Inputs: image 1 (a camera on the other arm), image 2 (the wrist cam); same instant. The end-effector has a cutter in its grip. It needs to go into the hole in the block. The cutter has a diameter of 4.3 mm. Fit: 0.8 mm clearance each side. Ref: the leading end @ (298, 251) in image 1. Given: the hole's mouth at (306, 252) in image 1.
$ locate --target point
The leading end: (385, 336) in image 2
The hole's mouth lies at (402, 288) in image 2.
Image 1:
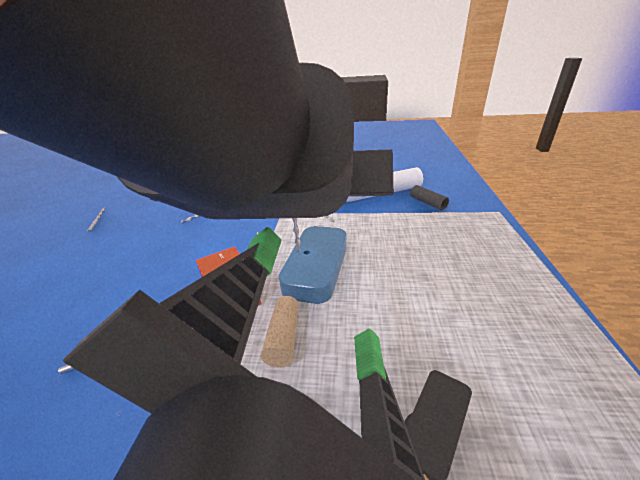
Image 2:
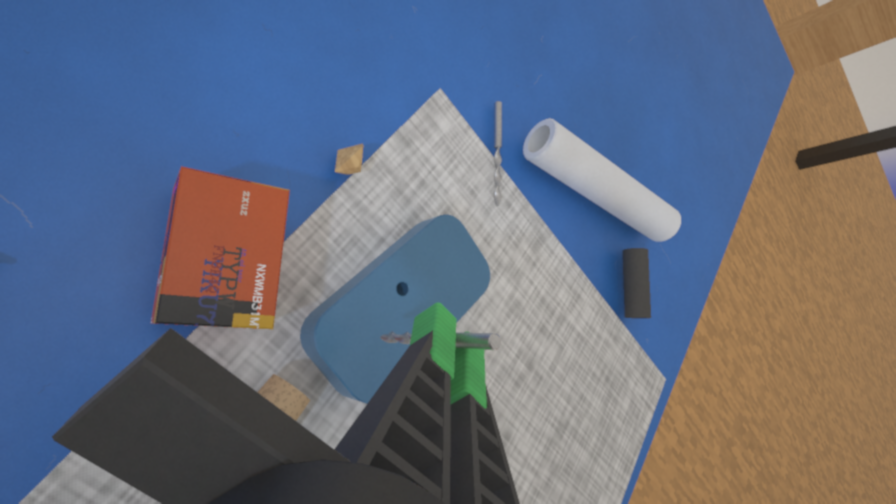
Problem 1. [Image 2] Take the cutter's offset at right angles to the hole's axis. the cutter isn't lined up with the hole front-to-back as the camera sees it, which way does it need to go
back, away from the camera

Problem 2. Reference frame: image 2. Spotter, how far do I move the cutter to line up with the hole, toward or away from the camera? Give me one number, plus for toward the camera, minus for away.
-19.0 mm

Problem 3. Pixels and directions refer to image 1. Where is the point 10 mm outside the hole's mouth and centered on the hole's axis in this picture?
(305, 242)

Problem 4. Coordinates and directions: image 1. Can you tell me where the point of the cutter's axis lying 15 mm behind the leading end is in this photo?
(296, 234)

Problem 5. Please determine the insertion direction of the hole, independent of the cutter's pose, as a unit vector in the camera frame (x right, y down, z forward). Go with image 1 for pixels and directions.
[0.06, 0.83, 0.55]

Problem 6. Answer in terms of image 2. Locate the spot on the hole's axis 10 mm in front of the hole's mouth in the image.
(414, 287)

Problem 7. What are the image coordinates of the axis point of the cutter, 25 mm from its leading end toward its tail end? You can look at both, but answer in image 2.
(422, 338)

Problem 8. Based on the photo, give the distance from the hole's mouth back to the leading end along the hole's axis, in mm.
19.9

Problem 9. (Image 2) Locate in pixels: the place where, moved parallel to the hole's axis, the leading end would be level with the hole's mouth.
(362, 335)

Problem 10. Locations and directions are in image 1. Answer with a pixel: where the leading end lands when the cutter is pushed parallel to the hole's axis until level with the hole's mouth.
(301, 271)

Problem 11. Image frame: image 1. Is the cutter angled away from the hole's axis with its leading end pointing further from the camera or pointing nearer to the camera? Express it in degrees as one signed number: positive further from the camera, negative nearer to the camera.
0
